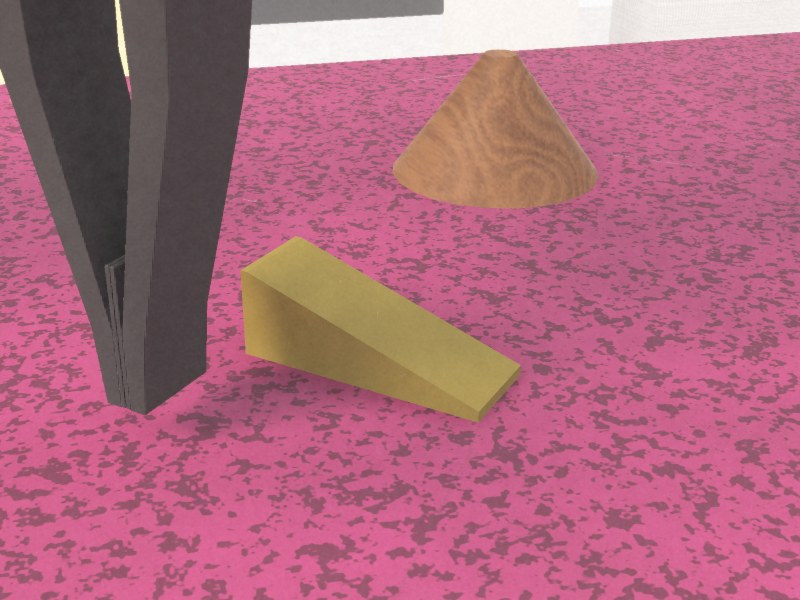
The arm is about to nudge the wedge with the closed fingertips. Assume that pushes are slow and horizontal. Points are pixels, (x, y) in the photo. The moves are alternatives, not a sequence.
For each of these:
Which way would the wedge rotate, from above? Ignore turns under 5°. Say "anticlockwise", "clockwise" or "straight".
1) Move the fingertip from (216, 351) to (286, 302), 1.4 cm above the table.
clockwise
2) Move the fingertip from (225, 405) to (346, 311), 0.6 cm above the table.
clockwise
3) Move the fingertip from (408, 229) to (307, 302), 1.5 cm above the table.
anticlockwise
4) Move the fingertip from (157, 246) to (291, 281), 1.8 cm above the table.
straight
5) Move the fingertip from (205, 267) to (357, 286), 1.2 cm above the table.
clockwise
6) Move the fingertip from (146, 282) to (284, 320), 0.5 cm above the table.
straight
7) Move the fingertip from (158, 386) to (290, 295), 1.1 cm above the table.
clockwise
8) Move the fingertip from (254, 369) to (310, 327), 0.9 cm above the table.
clockwise
